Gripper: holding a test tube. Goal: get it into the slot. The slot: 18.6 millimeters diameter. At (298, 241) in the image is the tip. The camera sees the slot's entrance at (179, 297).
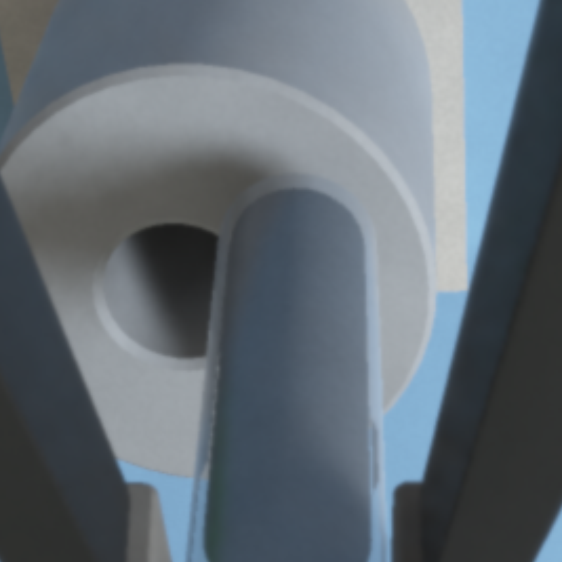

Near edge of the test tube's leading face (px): (309, 177)
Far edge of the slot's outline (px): (171, 362)
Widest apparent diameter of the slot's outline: 156 px
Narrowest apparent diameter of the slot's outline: 133 px
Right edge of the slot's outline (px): (255, 310)
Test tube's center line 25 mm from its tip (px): (293, 364)
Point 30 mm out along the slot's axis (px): (150, 441)
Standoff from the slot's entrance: 6.3 mm
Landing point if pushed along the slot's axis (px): (300, 215)
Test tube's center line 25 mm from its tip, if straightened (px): (286, 361)
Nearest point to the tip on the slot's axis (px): (173, 325)
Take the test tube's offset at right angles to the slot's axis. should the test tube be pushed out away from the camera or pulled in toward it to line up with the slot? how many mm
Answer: pushed out away from the camera, 13.6 mm
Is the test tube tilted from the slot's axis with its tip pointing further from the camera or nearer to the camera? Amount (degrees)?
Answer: 0°
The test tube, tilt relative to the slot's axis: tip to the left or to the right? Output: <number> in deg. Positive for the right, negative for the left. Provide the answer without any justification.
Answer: -2
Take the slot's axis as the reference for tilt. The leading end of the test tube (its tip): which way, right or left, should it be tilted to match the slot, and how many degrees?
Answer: Right, 2°
